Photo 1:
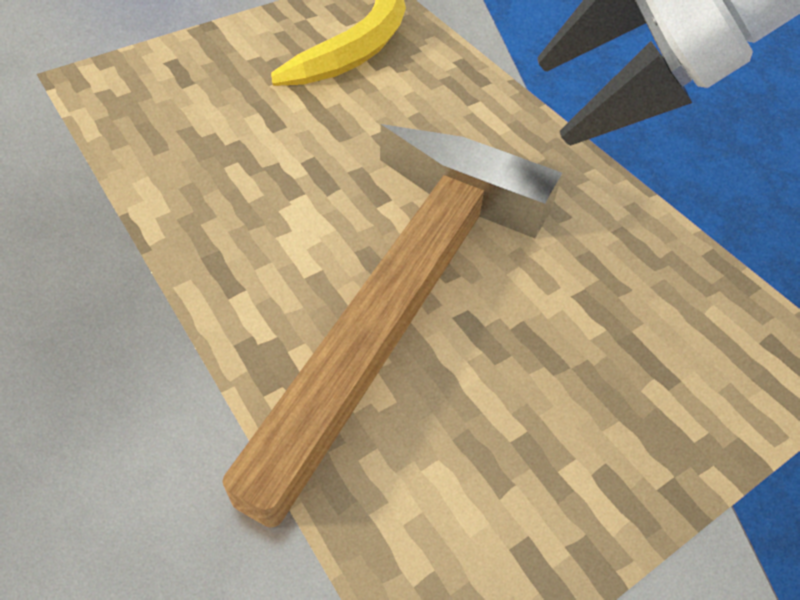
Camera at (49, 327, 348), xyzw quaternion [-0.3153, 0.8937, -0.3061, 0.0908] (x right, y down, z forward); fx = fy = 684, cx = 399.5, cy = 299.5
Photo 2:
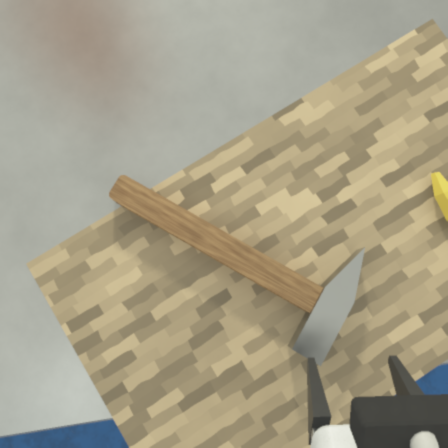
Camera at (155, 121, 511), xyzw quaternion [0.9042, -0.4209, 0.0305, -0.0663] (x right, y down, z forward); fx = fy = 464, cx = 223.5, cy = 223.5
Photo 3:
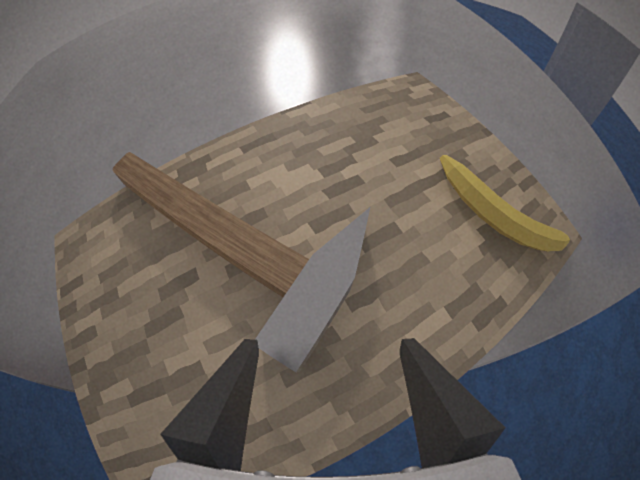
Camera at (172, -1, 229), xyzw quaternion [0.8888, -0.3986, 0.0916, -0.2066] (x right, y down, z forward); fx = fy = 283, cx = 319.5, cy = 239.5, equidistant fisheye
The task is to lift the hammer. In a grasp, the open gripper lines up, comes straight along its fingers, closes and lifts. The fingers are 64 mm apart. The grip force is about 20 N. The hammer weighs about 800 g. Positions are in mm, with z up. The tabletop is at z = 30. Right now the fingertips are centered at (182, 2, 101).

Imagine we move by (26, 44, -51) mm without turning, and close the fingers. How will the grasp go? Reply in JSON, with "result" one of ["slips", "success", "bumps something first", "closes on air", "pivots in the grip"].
{"result": "bumps something first"}
